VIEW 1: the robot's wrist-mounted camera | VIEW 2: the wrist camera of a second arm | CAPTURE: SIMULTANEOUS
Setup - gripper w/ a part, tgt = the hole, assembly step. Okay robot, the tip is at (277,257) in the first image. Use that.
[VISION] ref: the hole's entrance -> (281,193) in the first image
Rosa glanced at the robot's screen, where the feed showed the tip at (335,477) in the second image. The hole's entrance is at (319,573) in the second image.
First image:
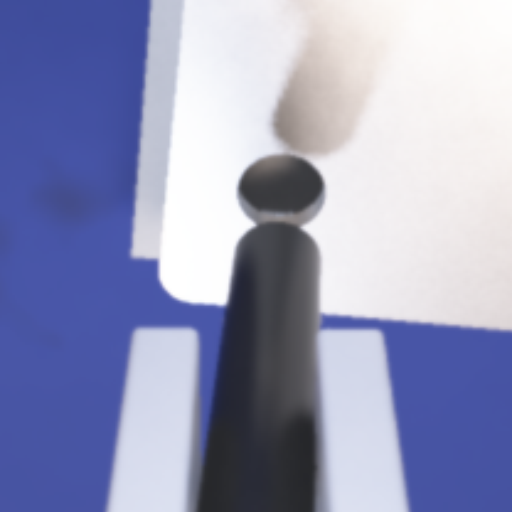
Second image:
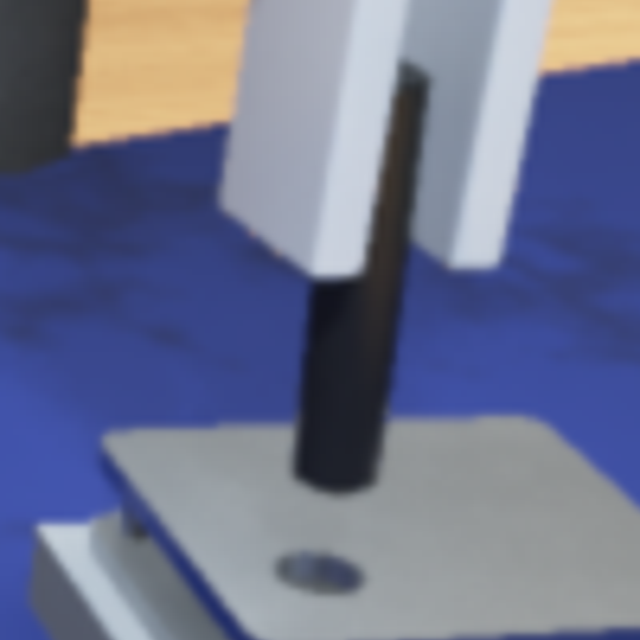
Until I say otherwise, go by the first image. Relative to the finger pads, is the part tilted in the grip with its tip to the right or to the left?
Right
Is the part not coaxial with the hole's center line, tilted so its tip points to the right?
Yes
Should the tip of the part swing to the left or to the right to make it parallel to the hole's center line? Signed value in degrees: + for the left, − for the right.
4
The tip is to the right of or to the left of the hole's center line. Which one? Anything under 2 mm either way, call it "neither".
neither
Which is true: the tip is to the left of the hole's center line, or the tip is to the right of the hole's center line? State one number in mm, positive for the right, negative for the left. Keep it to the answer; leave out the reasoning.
-0.7
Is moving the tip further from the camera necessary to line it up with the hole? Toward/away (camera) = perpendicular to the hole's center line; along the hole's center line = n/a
No
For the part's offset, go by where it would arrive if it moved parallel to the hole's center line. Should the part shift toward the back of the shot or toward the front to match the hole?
Toward the front
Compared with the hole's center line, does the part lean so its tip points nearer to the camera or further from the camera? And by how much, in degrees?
Further, 1°
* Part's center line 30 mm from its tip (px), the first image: (262,439)
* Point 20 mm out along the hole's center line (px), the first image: (284,288)
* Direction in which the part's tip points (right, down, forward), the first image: [0.08, -0.37, 0.92]
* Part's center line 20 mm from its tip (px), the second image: (354,312)
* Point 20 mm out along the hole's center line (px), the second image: (347,415)
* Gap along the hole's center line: 12.7 mm
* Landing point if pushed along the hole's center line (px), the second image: (317,576)
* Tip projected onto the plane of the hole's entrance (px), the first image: (275,198)
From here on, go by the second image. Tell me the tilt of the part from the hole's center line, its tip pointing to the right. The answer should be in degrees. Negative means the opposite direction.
3
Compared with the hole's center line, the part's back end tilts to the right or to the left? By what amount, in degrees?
Left, 3°
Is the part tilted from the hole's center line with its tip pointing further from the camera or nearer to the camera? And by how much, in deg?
Further, 2°
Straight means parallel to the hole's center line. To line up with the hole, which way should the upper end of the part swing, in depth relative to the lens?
Away from the lens
